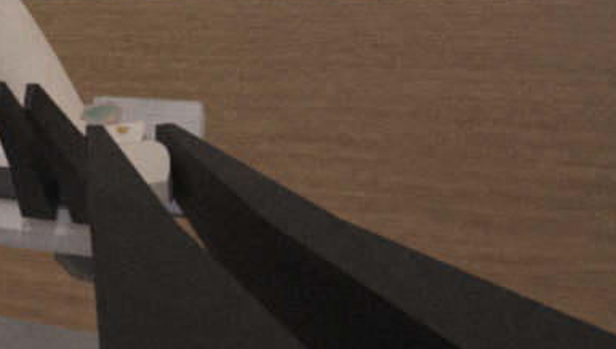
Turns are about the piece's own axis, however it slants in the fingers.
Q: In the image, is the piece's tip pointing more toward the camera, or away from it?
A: away
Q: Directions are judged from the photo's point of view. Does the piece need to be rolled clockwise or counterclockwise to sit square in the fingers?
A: clockwise
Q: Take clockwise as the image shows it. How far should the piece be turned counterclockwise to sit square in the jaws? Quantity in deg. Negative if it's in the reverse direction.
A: -8
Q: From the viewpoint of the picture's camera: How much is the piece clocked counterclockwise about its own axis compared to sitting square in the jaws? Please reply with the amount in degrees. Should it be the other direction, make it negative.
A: 8
